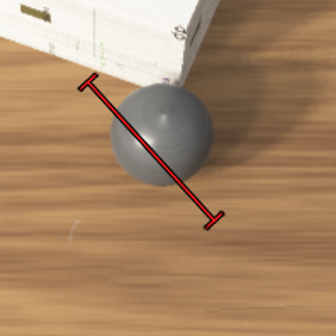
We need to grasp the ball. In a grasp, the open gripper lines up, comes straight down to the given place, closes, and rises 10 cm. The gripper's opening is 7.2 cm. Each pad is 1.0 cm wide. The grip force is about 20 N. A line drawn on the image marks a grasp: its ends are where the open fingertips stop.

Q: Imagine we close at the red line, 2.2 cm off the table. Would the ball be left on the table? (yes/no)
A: no
